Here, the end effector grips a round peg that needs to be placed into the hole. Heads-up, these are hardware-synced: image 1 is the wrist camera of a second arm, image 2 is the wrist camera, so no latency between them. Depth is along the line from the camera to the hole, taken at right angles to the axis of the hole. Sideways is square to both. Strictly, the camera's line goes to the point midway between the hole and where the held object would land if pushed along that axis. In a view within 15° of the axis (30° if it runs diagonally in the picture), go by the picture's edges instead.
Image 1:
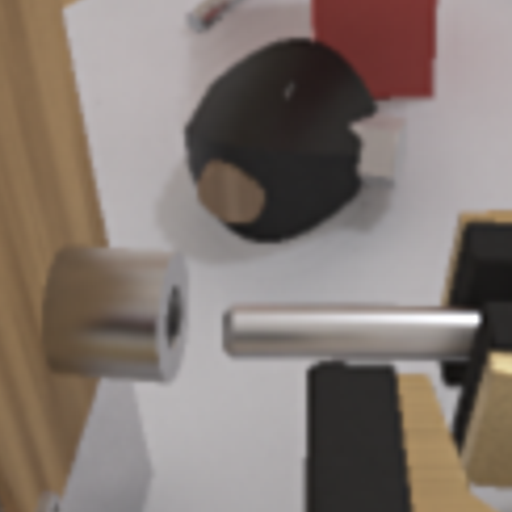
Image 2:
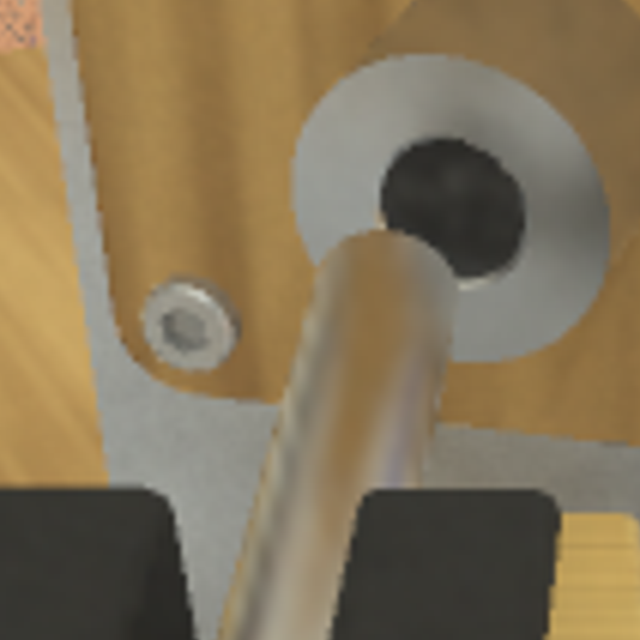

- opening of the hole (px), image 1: (174, 317)
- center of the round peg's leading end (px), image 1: (223, 332)
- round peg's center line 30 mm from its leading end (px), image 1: (459, 333)
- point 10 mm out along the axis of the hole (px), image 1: (252, 323)
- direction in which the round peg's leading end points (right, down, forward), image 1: [-1.00, 0.00, -0.08]
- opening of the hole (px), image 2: (450, 213)
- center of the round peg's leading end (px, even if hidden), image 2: (389, 281)
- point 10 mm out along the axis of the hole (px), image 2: (385, 299)
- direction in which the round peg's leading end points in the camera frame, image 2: [0.00, -0.64, 0.77]
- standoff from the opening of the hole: 6.5 mm
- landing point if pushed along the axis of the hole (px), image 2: (431, 227)
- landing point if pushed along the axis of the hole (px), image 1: (173, 328)
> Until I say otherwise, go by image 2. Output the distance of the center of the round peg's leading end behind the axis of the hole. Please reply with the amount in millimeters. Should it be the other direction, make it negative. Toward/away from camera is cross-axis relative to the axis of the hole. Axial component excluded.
+1.3
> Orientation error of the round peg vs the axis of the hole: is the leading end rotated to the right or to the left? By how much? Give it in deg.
left, 12 degrees
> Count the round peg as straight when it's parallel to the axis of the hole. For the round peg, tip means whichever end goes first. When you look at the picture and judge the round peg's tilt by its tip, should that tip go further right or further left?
The tip should go further right.
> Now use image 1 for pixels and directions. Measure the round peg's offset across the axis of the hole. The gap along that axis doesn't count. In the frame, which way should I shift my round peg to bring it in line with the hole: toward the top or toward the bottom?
top
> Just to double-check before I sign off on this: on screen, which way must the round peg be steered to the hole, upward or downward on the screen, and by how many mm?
Upward, 1.3 mm
